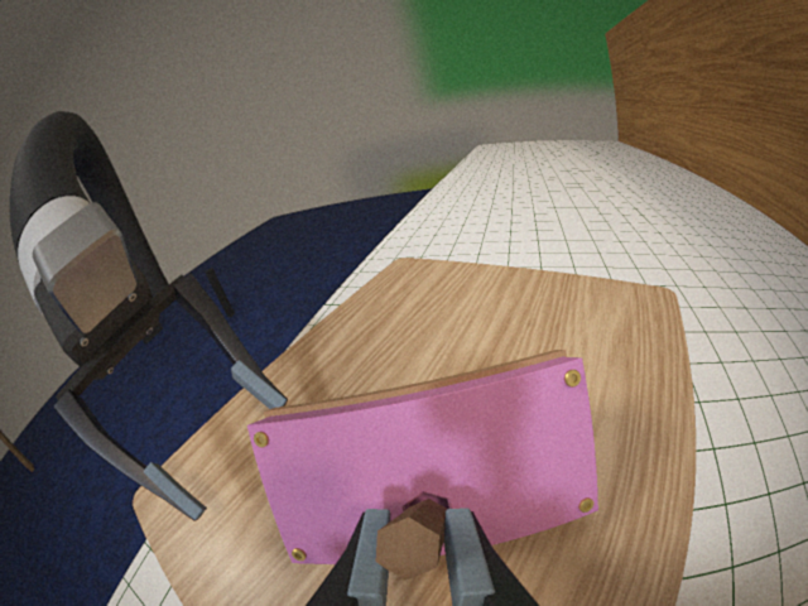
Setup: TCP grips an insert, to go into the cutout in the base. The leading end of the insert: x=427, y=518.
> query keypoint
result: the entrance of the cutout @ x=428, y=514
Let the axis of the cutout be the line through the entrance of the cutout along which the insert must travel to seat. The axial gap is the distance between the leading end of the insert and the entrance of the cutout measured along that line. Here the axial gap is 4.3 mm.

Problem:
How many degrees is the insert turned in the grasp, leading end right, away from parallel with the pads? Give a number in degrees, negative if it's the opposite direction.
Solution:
+9
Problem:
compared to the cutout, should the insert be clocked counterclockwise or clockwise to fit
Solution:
counterclockwise
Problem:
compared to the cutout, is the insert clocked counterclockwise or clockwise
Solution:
clockwise
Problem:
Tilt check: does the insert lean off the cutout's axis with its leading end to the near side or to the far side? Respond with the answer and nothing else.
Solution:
far side
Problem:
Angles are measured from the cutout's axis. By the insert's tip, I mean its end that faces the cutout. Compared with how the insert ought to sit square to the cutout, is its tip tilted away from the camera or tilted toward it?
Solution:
Away from the camera
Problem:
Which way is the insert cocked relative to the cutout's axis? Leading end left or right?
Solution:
right
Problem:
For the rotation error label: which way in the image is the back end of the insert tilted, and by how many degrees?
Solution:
Left, 5°
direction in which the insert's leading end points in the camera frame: [0.16, 0.46, 0.87]
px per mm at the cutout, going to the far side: 2.4
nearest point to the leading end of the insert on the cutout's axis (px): x=428, y=520
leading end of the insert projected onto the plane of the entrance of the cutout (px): x=428, y=512
